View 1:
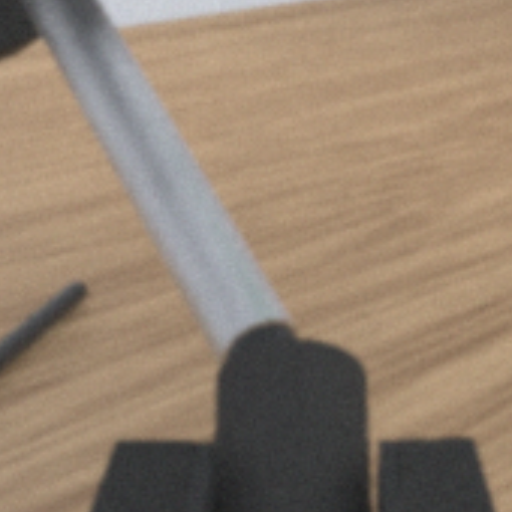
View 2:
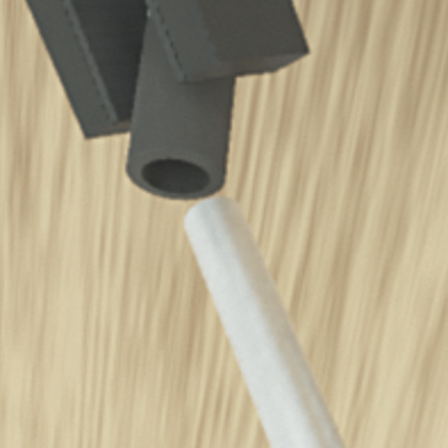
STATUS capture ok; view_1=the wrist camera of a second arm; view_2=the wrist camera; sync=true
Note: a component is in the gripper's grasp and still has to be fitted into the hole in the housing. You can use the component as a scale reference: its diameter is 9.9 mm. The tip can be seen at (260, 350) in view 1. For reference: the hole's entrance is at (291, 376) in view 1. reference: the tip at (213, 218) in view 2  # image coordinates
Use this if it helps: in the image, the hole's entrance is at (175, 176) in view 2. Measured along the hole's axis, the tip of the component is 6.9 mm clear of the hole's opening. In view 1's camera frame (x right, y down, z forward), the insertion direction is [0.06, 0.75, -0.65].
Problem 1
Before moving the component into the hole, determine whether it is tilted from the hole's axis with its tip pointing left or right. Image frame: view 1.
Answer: Right

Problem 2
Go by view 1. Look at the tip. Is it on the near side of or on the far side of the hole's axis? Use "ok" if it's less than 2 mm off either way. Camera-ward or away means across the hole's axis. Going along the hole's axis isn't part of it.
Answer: Far side

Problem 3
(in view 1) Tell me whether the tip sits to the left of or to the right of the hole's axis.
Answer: Left

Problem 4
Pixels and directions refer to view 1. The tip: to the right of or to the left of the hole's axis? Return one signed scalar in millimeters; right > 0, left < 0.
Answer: -4

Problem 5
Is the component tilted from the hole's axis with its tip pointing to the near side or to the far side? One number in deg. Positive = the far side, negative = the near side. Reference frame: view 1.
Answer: -9

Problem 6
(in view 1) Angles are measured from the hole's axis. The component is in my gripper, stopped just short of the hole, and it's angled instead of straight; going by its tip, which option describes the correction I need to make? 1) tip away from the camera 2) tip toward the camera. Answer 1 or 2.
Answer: 1
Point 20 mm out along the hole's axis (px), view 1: (290, 228)
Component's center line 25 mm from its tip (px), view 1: (182, 213)
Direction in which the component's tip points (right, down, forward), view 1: [0.46, 0.58, -0.67]
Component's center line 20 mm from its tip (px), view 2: (250, 306)
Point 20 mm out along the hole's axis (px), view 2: (162, 282)
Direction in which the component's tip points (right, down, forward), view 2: [-0.44, -0.72, 0.53]
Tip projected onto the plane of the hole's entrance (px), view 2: (217, 183)
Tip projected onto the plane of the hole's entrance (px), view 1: (259, 403)

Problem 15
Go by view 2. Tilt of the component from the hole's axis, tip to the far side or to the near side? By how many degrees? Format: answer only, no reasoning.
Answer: 15° to the far side

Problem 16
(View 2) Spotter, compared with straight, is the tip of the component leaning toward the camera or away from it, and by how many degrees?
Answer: Away from the camera, 15°
